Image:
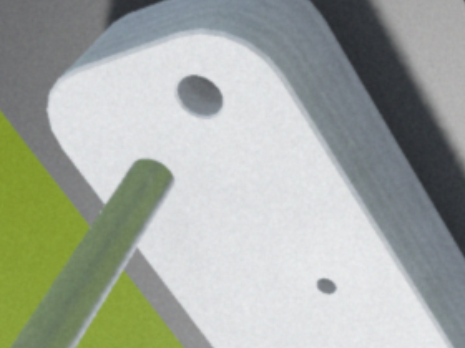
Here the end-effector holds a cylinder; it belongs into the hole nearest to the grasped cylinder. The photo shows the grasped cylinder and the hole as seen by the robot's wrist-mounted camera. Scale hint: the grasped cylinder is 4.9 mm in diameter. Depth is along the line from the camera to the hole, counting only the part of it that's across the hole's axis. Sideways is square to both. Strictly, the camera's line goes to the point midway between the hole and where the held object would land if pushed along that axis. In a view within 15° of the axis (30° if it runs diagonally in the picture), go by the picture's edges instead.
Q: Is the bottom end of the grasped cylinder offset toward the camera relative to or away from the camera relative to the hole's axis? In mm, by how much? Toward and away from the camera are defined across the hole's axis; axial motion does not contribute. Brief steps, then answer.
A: Tip at (155, 171), hole at (199, 96)
Gap along the axis ≈ 21.7 mm
Pushed straight in, it lands at (231, 72)
Its miss has a component of 38.4 px toward the camera
Scale that way ≈ 6.29 px/mm
Offset = 38.4 / 6.29 = 6.1 mm
So: 6.1 mm toward

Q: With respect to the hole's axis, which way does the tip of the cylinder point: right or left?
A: Left

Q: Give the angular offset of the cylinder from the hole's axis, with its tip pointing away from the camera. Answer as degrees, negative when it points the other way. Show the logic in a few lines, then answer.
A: Tip at (155, 171)
20 mm back along its center line: (72, 301)
If it were straight, that would be at (65, 287)
The difference has a component of 8.8 px away from the camera
At about 6.94 px/mm, that's 8.8 / 6.94 = 1.3 mm
Its back end leans asin(1.3 / 20) = 4° that way, so its tip points toward the camera
So: -4
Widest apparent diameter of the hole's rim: 50 px
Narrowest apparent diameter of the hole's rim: 36 px
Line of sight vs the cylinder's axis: 48°
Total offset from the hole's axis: 6.2 mm
